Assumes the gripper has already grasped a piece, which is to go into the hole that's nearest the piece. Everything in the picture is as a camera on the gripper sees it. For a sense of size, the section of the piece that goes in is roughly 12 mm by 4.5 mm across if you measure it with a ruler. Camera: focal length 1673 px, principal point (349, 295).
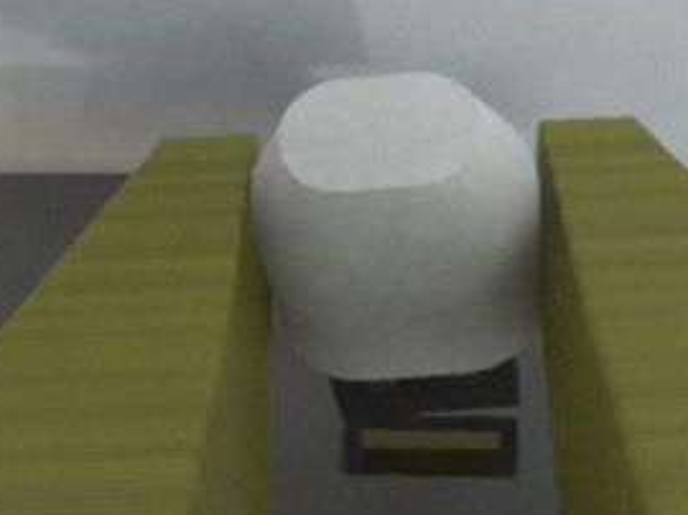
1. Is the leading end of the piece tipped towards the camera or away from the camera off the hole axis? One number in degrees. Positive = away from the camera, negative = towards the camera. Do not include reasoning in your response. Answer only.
6
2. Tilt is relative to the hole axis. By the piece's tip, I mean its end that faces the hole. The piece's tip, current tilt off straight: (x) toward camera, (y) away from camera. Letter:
y
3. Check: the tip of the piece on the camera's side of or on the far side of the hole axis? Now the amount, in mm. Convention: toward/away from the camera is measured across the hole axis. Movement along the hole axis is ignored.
1.7 mm to the far side
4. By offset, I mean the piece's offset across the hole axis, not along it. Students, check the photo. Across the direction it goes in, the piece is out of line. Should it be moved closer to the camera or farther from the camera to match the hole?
Closer
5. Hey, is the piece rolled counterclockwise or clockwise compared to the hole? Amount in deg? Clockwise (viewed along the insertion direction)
4 degrees counterclockwise
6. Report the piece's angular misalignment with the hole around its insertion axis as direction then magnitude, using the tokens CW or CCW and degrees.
CCW 4
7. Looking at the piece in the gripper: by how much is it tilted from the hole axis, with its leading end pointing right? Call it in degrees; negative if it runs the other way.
4
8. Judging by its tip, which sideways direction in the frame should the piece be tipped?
Left
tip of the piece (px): (428, 383)
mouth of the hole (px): (429, 445)
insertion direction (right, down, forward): [0.05, 0.54, 0.84]
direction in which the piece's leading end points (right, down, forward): [0.12, 0.45, 0.88]
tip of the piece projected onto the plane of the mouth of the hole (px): (429, 423)
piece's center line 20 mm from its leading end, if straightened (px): (425, 207)
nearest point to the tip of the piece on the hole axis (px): (429, 406)
